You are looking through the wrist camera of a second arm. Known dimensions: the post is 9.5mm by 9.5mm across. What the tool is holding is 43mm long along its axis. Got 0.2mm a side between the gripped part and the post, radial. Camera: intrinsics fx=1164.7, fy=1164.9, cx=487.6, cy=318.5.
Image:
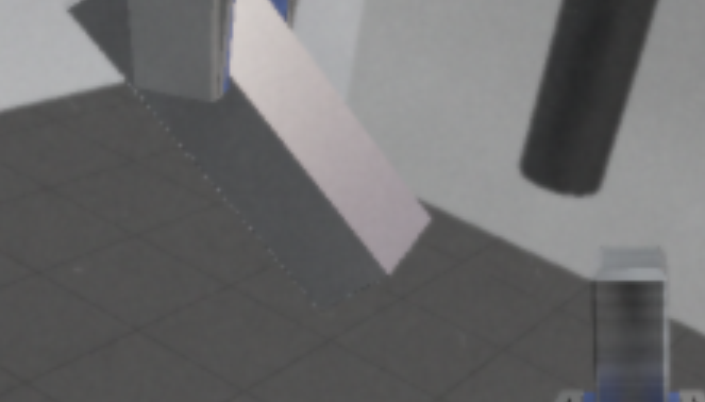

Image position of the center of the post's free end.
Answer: (629, 257)

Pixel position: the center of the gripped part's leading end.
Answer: (365, 256)

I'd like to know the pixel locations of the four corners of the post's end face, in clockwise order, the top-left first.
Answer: (598, 247), (660, 245), (662, 269), (597, 270)

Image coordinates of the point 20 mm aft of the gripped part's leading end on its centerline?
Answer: (262, 126)

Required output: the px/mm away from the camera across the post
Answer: 3.1

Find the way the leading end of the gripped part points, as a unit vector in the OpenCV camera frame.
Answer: [0.53, 0.71, 0.46]

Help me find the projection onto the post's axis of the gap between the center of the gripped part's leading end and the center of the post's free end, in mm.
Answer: 4.5 mm

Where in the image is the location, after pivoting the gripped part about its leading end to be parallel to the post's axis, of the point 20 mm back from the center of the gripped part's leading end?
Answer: (347, 93)

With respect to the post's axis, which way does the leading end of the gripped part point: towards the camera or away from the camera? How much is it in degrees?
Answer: Away, 8 degrees

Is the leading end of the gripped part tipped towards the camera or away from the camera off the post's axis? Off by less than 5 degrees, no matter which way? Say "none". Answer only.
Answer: Away

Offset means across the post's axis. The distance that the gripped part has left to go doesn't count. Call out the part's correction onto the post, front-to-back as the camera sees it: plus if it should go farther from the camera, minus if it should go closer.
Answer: +5.3 mm

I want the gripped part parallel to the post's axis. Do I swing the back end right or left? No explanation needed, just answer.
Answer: Right
